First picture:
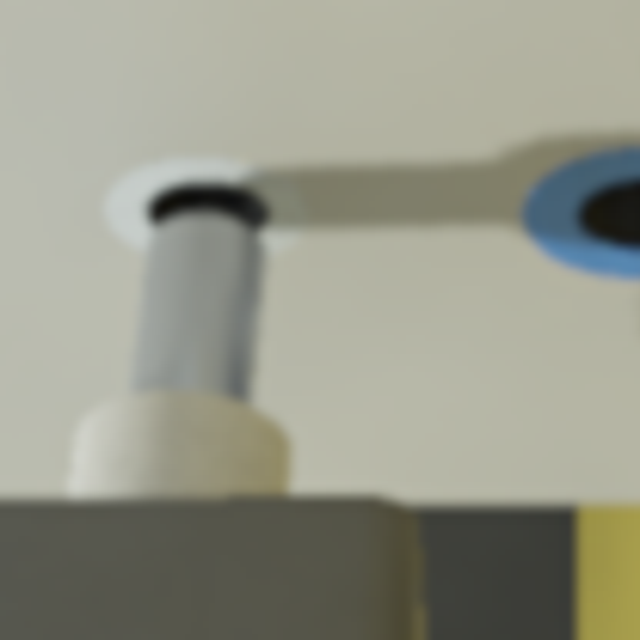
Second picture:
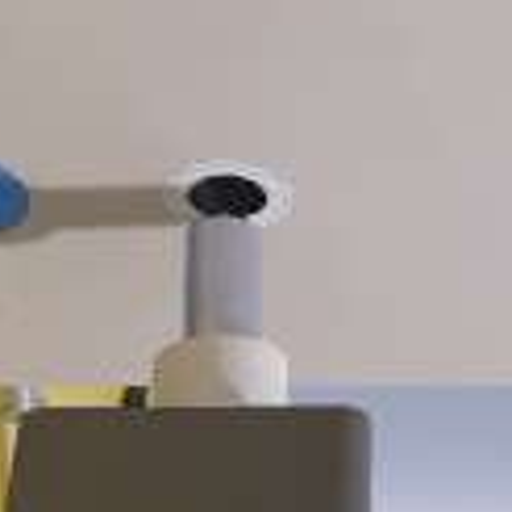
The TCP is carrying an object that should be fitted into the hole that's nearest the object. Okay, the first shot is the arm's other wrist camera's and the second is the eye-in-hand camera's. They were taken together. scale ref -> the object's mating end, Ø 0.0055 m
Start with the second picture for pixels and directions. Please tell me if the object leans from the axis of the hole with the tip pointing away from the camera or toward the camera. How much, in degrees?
Toward, 2.0°

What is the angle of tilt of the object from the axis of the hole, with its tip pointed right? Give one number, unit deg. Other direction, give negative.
-2.3
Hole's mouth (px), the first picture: x=207, y=212
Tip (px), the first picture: x=209, y=235
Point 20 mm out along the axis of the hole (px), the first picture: x=182, y=615
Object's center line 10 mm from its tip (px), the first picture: x=188, y=426
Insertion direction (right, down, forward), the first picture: [0.00, -0.78, 0.62]
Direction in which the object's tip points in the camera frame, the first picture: [0.04, -0.76, 0.65]
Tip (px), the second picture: x=223, y=226
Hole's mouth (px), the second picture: x=227, y=197
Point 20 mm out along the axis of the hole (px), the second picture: x=210, y=452
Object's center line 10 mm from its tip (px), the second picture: x=221, y=352
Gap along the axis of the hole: 1.8 mm
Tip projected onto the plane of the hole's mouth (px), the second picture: x=225, y=204
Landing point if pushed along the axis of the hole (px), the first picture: x=211, y=200

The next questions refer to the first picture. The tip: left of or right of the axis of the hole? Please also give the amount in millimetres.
Right, 0.1 mm

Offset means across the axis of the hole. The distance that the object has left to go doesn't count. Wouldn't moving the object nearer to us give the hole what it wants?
No

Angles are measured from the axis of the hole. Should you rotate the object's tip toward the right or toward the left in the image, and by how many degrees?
Toward the left, 2.3°

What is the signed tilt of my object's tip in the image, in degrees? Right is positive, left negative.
2.3°
